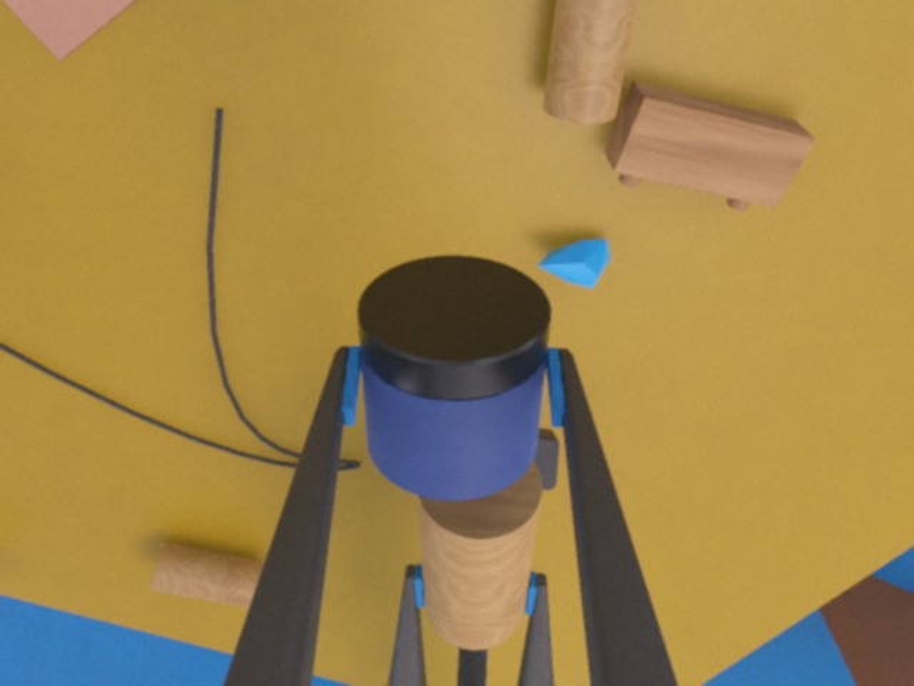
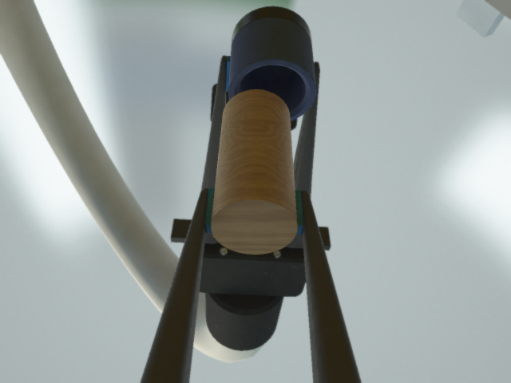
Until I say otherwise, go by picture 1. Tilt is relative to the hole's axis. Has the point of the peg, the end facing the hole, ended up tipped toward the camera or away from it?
Toward the camera
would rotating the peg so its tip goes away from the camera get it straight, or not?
yes
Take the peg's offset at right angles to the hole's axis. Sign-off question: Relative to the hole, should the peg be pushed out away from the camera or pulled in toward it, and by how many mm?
Out away from the camera, 3.2 mm
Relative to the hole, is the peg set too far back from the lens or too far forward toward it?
Too far forward toward the lens, 3.2 mm.
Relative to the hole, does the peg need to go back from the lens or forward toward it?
Back from the lens, 3.2 mm.
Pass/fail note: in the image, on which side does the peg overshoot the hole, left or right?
Right
